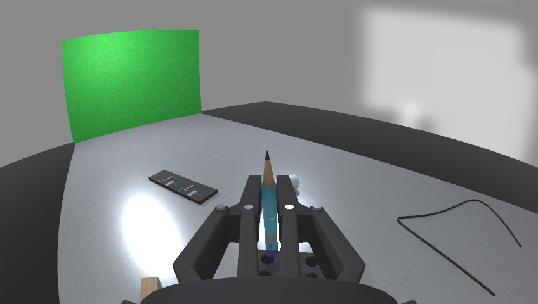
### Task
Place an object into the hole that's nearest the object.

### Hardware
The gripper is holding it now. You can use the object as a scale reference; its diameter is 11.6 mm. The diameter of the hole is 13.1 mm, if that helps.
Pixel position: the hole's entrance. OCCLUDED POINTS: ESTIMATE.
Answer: (267, 258)
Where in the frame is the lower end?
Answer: (272, 253)
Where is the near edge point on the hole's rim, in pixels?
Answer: (267, 263)
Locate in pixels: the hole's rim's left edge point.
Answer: (261, 258)
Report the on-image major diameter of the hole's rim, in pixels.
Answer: 13
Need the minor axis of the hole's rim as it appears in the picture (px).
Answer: 10
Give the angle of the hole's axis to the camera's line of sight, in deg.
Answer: 40
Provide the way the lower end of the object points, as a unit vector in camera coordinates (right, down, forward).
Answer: [0.04, 0.93, 0.36]
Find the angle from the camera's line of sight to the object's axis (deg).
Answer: 41
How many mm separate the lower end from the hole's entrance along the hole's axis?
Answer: 7.0 mm
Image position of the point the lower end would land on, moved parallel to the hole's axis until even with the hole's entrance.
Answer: (271, 257)
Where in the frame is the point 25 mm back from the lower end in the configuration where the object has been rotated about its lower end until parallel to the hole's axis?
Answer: (272, 235)
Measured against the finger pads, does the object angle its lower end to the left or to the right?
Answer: Right
